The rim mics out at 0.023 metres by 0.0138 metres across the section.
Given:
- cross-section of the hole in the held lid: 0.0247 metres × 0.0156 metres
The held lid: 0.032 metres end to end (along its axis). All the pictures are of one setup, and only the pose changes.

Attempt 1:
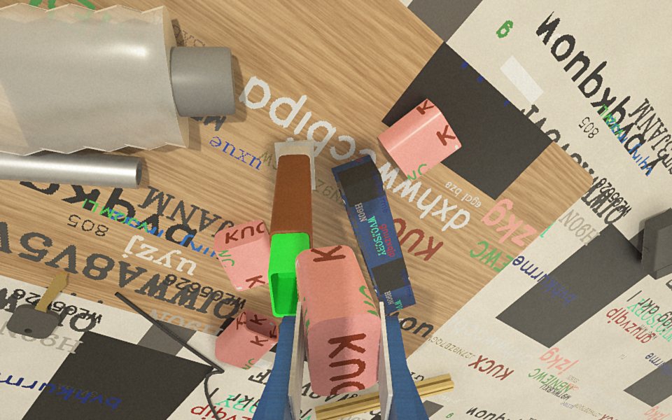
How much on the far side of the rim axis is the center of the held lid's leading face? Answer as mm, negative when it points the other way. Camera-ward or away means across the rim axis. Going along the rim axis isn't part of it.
-8.1
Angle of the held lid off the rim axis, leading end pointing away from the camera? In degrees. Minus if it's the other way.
6
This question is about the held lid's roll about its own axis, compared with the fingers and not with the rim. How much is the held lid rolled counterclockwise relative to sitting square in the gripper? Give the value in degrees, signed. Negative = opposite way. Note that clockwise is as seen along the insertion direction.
1
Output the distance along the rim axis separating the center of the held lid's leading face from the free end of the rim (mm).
2.9 mm

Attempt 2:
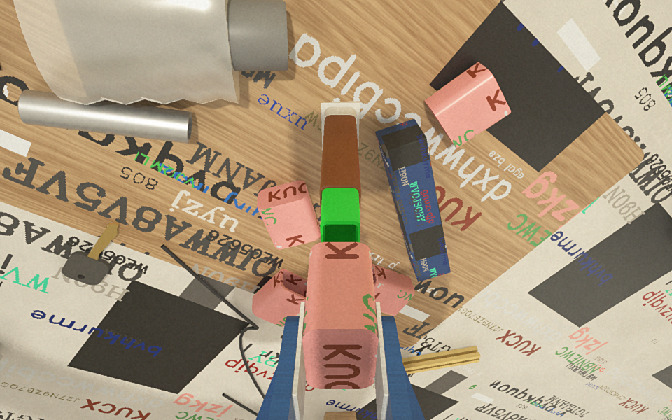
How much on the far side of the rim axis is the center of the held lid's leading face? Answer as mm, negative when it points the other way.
0.0
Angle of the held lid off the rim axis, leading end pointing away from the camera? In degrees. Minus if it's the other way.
0
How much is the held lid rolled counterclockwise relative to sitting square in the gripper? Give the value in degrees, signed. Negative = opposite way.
0
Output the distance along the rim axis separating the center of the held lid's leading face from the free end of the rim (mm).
13.2 mm

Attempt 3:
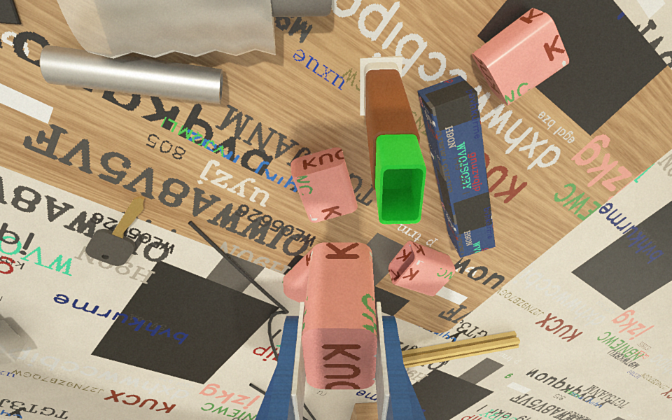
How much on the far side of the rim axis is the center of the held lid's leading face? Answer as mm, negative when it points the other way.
21.7
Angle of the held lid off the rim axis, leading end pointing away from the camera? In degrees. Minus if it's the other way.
0
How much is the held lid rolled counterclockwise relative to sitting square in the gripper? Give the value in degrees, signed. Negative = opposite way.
1
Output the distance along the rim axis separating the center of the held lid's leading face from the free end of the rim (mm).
11.0 mm

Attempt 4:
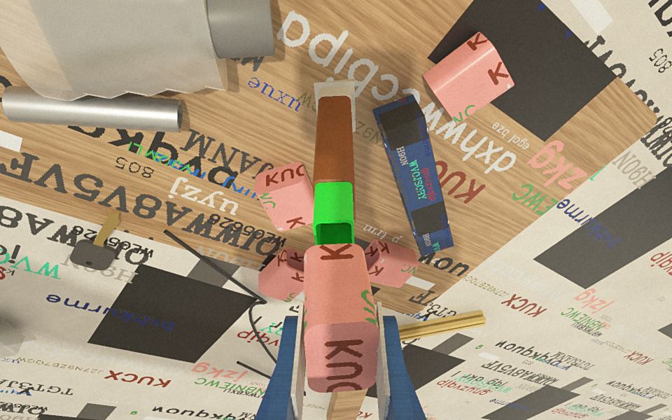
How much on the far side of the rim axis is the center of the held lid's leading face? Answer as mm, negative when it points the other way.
2.2
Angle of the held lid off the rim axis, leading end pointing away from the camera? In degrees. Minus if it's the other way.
11
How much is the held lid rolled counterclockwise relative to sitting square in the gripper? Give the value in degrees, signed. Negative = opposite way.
0
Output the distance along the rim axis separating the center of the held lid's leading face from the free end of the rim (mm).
13.2 mm

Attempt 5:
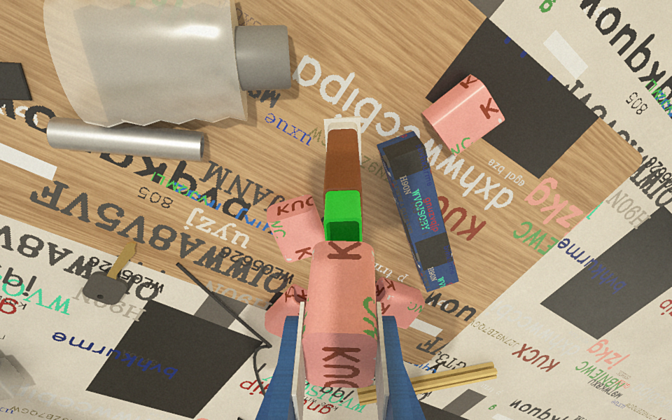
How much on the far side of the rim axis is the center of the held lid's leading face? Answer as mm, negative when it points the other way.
-4.3
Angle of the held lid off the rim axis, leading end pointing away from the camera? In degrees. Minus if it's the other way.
-8
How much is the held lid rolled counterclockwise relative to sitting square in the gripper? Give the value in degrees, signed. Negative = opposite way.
0
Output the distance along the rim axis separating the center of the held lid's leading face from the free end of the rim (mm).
20.1 mm

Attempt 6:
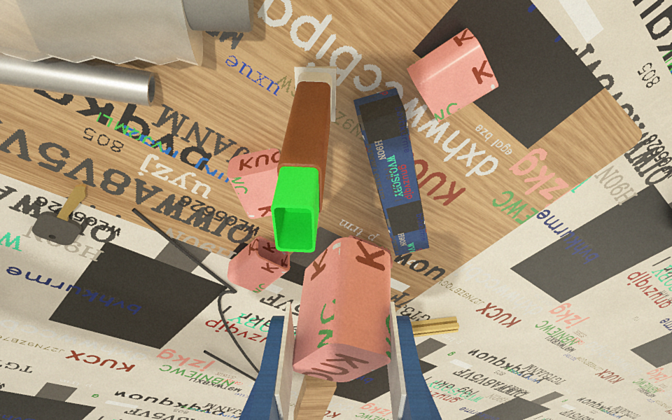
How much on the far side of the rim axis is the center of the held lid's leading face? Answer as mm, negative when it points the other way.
2.0
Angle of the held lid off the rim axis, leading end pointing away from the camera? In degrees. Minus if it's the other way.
-7
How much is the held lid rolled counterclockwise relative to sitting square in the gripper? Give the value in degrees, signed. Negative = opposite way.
-29
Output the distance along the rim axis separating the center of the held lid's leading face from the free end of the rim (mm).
11.1 mm

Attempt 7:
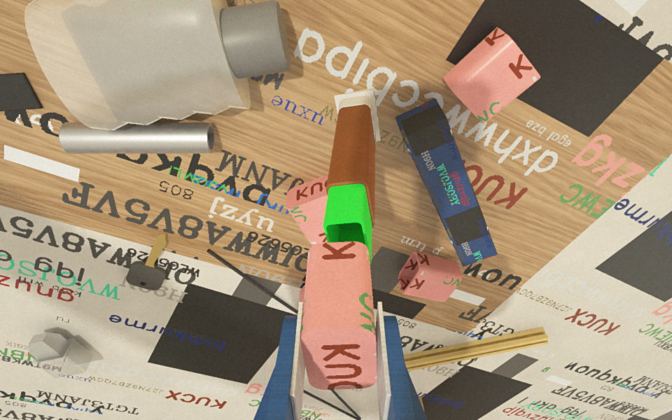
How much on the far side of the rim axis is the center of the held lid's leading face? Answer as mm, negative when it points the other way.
1.7
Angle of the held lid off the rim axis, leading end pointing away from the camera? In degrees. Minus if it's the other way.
3
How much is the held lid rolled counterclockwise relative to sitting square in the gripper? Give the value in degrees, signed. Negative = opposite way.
4
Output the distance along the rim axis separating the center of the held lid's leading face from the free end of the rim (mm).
11.8 mm
